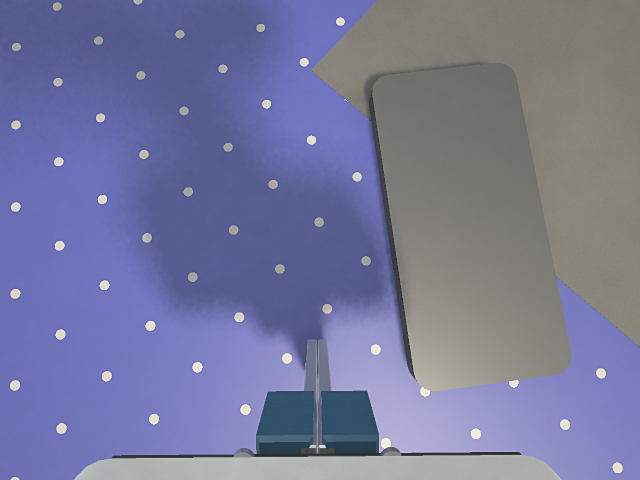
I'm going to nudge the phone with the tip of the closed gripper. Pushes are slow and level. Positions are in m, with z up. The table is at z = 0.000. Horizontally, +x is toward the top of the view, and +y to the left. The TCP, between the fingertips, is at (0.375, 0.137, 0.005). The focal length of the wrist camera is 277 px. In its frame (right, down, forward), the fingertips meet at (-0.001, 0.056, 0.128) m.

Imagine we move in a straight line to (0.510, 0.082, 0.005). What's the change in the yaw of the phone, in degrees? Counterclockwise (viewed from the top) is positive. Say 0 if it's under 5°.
-18

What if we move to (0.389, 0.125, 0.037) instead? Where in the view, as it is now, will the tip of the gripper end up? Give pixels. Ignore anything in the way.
(350, 352)

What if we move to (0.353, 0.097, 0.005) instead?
(406, 412)

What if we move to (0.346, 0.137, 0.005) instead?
(317, 426)

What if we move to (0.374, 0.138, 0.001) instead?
(314, 361)

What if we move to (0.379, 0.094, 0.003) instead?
(408, 352)
